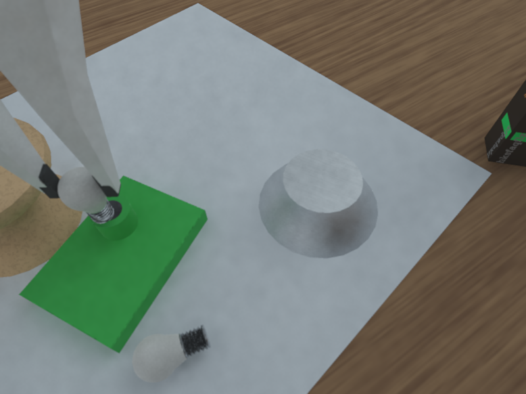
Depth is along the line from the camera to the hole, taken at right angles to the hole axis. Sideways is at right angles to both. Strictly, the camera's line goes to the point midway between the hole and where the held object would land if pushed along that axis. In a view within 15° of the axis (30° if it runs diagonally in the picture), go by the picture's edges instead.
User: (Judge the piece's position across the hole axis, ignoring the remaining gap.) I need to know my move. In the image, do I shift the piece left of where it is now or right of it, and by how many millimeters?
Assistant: Right of it, 3.8 mm

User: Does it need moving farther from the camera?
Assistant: Yes.

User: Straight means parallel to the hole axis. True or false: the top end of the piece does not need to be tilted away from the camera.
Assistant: False

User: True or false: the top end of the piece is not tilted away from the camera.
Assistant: True
